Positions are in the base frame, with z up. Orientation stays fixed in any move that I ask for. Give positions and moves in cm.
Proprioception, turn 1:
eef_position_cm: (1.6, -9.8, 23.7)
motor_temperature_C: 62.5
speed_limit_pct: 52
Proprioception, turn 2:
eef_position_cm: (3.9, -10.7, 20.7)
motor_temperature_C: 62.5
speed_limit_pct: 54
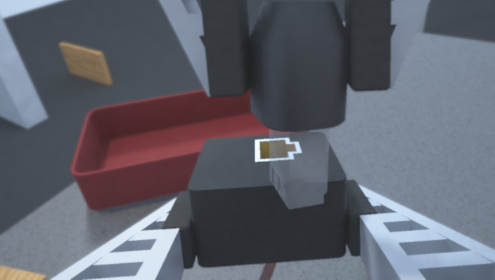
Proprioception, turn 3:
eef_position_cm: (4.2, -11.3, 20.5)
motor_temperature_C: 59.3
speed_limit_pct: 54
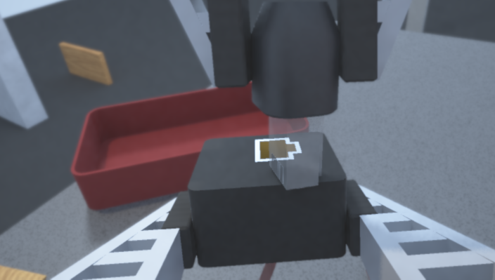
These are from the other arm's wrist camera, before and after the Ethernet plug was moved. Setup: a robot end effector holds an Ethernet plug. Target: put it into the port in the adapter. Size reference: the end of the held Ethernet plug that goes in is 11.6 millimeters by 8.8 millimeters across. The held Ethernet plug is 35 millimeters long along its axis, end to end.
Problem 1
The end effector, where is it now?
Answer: (4.2, -11.3, 20.5)

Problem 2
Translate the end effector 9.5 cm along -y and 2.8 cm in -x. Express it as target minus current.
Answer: (-2.8, -9.5, 0.0)

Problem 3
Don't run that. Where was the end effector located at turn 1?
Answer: (1.6, -9.8, 23.7)
